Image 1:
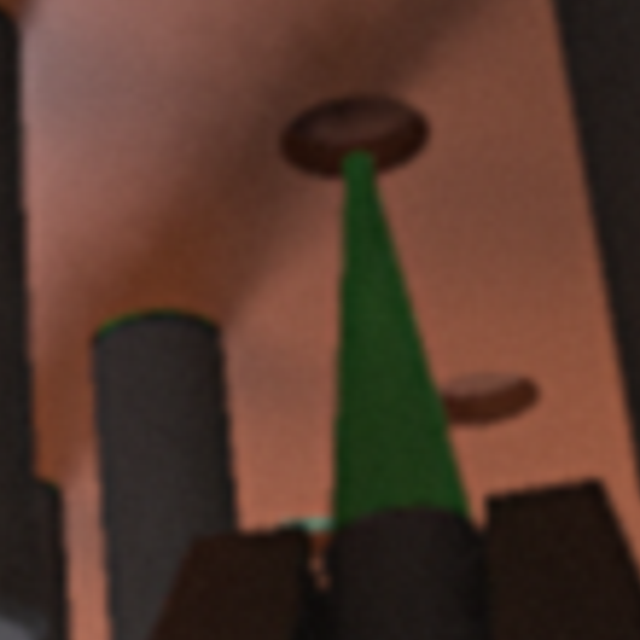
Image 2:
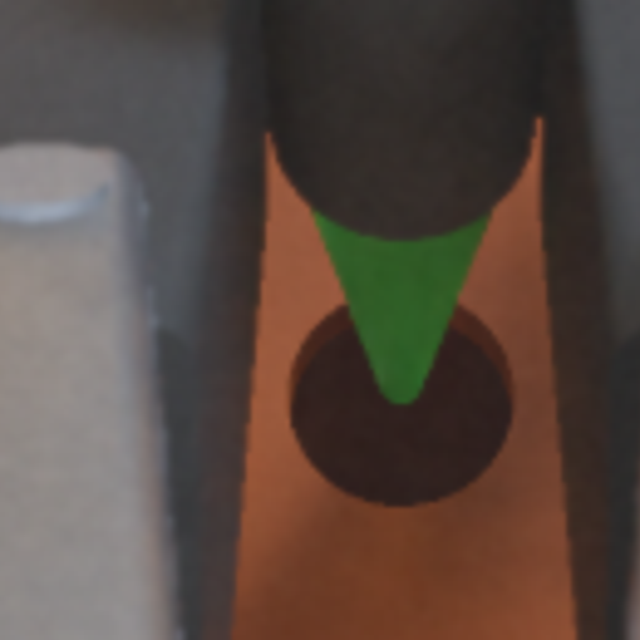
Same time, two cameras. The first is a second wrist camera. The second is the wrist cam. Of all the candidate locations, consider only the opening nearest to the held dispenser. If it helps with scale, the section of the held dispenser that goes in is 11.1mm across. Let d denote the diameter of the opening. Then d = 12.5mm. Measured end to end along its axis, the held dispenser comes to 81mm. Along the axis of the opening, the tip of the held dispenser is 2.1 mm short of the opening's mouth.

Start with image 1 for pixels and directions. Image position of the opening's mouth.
[355, 139]
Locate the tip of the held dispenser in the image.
[357, 159]
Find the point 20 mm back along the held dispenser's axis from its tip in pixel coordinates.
[383, 379]
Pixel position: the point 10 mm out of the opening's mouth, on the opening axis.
[368, 244]
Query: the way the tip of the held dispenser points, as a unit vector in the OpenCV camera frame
[-0.11, -0.88, 0.45]
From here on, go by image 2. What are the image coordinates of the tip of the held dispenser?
[401, 384]
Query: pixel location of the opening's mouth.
[400, 395]
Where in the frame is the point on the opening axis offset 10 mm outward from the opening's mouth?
[400, 326]
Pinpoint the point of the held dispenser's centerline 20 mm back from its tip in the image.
[402, 236]
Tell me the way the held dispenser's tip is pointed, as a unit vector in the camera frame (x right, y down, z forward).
[0.00, 0.56, 0.83]
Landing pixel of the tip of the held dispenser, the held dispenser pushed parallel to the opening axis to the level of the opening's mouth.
[401, 398]
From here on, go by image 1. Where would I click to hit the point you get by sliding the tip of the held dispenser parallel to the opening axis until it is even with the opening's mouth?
[354, 138]
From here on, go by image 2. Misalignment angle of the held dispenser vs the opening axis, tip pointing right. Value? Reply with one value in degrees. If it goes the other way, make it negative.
0
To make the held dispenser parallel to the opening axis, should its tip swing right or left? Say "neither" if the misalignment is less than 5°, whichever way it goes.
neither
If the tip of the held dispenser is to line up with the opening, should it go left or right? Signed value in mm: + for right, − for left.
0
